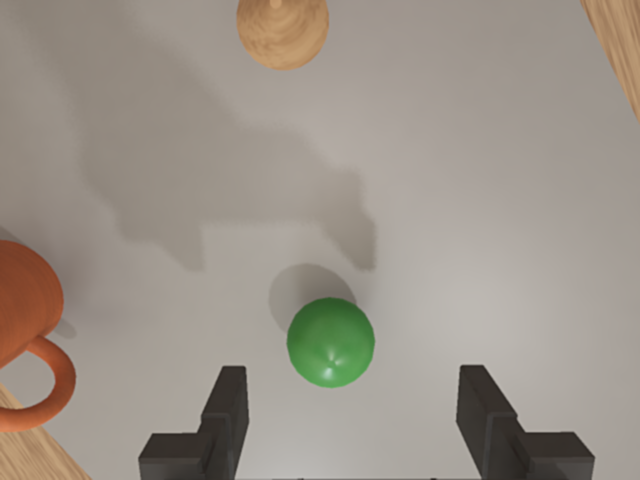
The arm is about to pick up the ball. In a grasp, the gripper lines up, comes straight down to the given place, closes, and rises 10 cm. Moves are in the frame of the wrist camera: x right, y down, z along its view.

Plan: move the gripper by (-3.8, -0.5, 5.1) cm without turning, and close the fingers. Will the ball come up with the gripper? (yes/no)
no

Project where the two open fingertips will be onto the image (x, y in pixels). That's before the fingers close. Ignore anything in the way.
(191, 349) and (352, 348)
